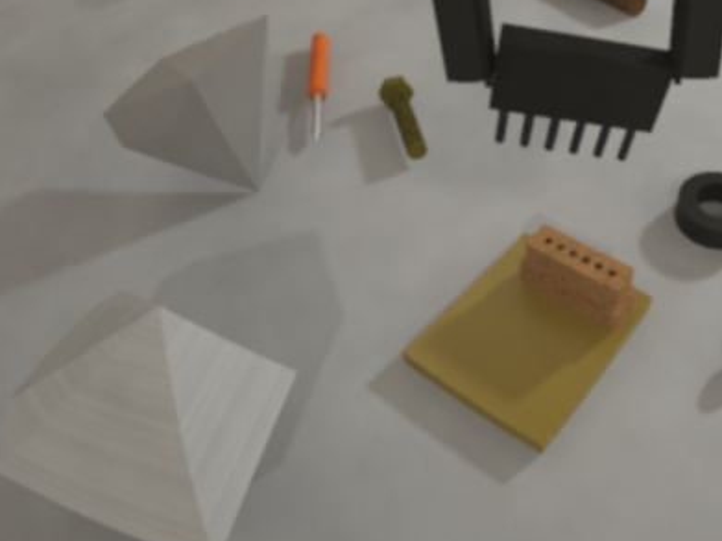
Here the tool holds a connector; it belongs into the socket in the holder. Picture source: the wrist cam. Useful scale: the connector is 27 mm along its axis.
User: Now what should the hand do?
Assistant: Swing the connector's top 8° to the left and 7° away from the viewer, pivoting on its lower end. Twist it 33° clockwise, as seen from its top. Move the connector 6.8 mm to the right and 41.4 mm away from the viewer. Then guide it straight in.
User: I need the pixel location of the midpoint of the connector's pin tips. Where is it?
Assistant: [561, 149]
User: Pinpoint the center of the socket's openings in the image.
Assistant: [579, 256]
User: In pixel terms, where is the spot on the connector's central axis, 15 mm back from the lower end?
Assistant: [575, 96]
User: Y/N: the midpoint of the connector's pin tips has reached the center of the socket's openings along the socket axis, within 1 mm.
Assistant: No
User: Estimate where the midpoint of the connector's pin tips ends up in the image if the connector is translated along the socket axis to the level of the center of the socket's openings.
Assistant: [549, 357]
